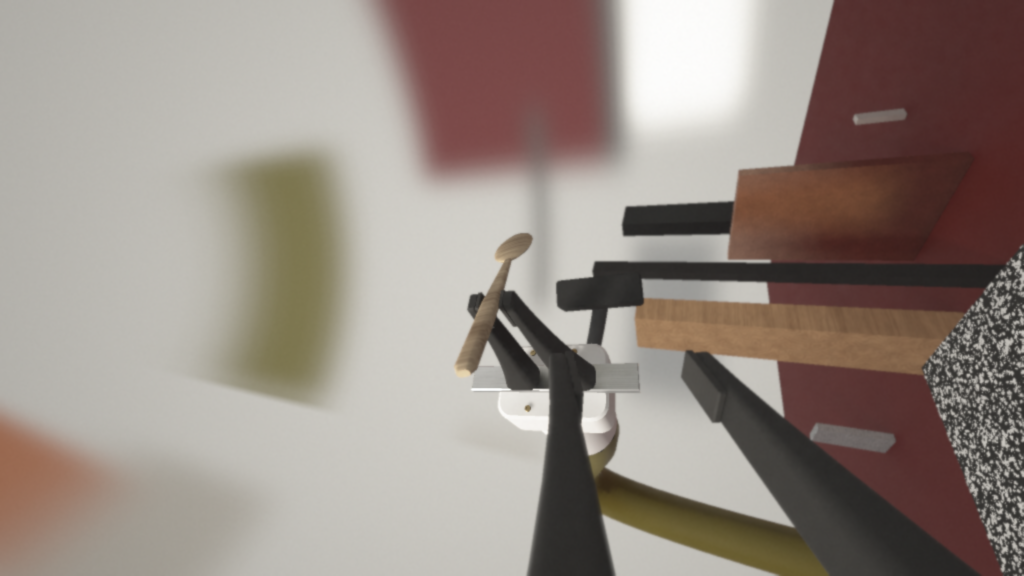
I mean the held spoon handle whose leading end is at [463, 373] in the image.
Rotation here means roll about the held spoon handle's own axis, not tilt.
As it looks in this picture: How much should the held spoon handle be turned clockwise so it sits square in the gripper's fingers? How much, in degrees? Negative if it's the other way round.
7.8
